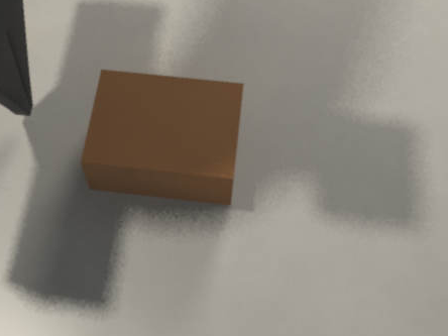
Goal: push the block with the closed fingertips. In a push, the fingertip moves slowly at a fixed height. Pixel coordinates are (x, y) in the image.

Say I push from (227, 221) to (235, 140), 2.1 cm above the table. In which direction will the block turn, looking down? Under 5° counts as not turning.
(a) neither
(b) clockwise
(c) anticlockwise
c

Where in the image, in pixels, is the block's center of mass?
(165, 137)
